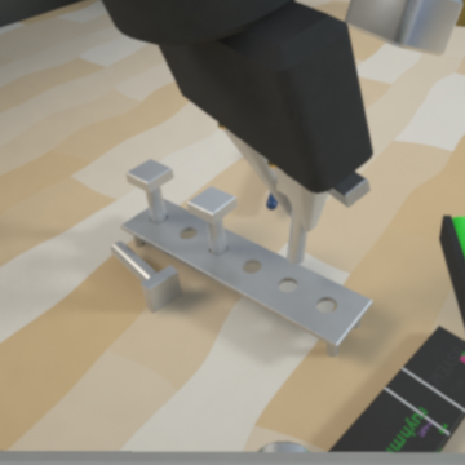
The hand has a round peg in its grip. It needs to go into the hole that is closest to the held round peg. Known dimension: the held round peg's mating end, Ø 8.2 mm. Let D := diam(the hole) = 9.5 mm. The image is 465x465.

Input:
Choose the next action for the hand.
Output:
Swing the round peg's upper end 7° left, pivoting on its lower end. Shift the round peg 3.9 mm left and 2.5 mm closer to the camera. Then slide it straight in.
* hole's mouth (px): (287, 284)
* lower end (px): (295, 259)
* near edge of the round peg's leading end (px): (295, 264)
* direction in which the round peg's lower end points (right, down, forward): [-0.11, 0.81, 0.57]
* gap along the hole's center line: 13.6 mm
